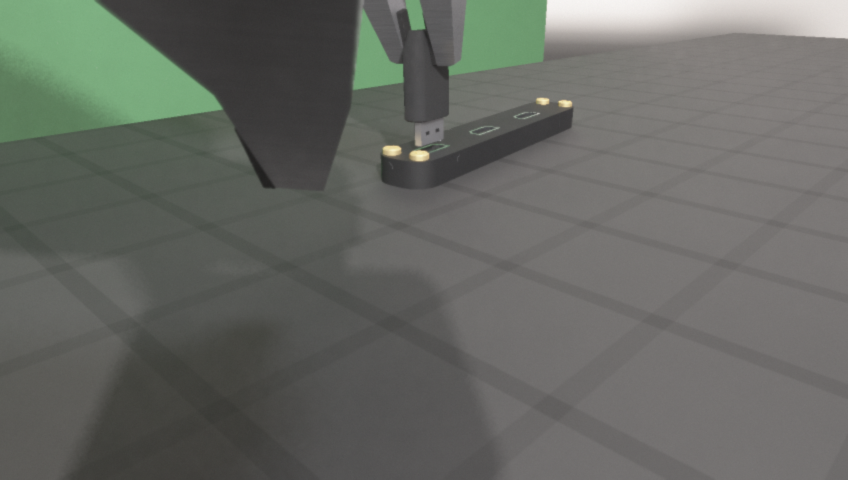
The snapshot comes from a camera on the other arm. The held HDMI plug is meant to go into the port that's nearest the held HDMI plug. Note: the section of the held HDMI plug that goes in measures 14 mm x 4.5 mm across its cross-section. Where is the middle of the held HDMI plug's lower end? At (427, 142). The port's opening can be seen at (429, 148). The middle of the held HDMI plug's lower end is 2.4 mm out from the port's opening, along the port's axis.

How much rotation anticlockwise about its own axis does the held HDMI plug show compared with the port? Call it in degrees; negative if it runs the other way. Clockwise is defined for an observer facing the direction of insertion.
-1

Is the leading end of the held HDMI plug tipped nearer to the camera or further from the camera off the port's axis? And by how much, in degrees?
1° nearer

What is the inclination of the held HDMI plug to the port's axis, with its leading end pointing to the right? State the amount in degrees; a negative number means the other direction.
1
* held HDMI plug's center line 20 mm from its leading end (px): (426, 87)
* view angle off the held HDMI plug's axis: 77°
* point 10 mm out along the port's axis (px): (429, 122)
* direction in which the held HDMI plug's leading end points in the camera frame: [0.02, 0.93, 0.37]
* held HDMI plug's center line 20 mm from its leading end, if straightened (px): (427, 87)
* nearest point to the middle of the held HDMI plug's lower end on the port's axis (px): (429, 142)
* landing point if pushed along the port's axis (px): (427, 149)
